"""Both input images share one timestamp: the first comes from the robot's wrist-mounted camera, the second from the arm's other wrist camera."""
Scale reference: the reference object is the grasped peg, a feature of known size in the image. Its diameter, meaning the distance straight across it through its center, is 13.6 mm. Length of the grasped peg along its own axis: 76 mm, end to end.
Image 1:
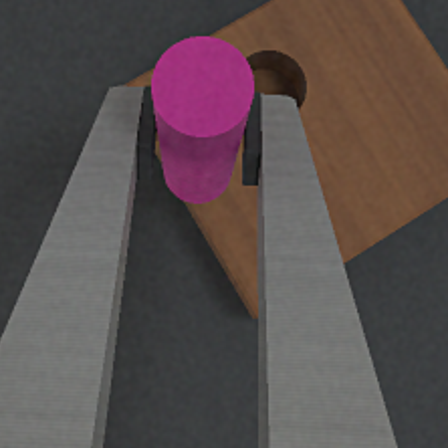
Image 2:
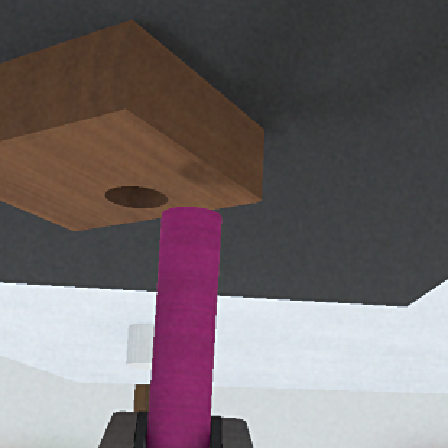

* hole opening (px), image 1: (269, 86)
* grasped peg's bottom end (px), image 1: (197, 169)
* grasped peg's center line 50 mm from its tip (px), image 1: (200, 122)
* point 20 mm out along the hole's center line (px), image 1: (276, 64)
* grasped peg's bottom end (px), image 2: (191, 216)
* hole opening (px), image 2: (136, 197)
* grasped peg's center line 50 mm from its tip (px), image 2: (178, 439)
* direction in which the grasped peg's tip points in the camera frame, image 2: [0.06, -0.99, 0.15]
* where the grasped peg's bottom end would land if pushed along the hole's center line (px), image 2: (194, 171)
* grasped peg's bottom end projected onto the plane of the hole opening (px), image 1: (197, 176)
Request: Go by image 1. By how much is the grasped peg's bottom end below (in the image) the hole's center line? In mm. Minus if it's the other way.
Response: 19.1
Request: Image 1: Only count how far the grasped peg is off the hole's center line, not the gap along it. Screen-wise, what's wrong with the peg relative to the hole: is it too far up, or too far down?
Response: It's too far down on the screen.
